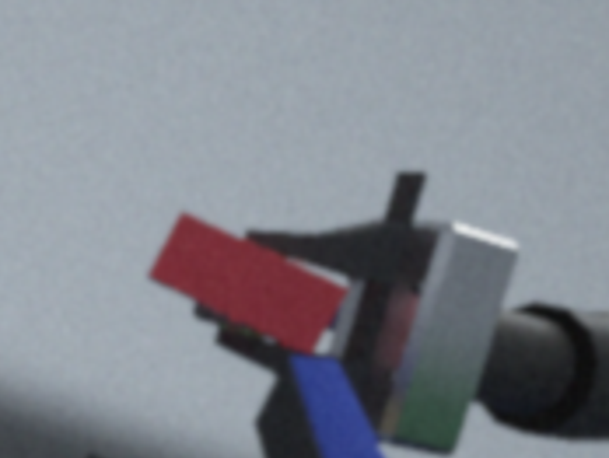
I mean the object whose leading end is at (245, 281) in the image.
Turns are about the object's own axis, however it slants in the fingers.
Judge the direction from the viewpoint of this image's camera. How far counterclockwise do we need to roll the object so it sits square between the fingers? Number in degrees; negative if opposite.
12

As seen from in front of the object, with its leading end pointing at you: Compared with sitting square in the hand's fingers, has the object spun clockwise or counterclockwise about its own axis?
clockwise

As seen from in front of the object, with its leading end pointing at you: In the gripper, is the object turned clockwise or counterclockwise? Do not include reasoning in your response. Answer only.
clockwise
